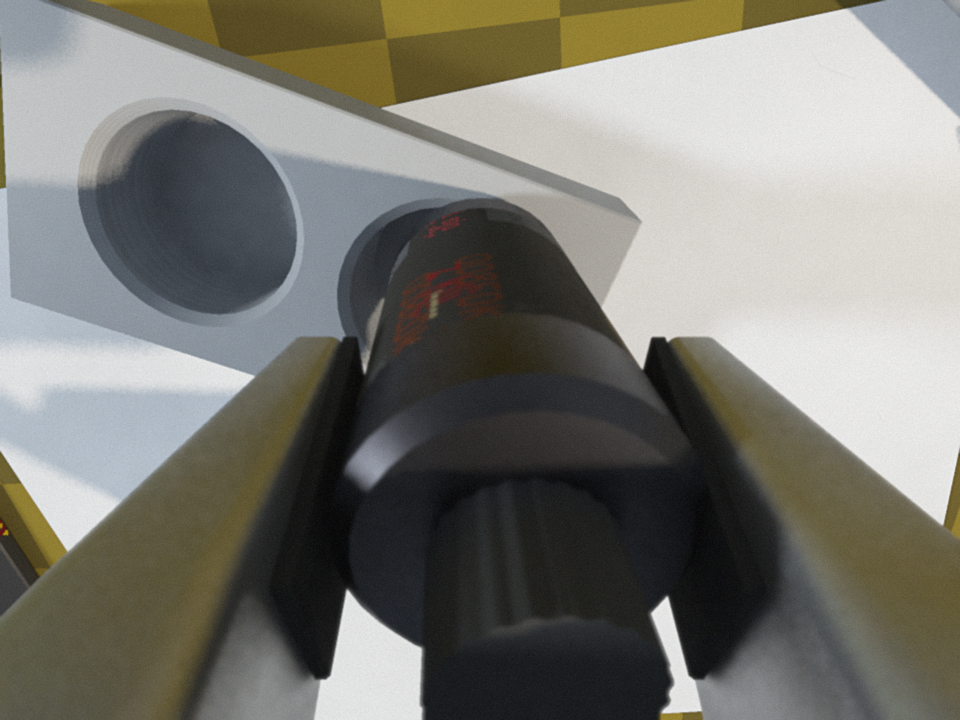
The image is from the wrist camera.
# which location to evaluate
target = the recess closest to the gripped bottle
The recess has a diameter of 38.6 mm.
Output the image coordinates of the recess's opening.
[444, 309]
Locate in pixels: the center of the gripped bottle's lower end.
[479, 283]
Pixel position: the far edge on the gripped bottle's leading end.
[460, 349]
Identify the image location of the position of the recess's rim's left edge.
[348, 283]
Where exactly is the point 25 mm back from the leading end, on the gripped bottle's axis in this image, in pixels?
[488, 340]
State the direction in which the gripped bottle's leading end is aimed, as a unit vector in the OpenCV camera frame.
[-0.06, -0.46, 0.89]
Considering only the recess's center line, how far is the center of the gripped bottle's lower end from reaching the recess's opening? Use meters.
0.0018 m
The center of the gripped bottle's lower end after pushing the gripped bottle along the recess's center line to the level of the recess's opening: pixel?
[479, 280]
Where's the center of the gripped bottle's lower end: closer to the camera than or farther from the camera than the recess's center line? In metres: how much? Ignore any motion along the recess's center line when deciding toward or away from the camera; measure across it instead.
0.0076 m closer
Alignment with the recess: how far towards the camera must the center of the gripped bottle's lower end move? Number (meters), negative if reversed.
-0.0076
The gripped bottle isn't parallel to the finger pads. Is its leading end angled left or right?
left
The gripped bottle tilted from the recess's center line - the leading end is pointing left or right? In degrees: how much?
6.8° left
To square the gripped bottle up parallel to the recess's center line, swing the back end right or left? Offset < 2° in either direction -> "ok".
left
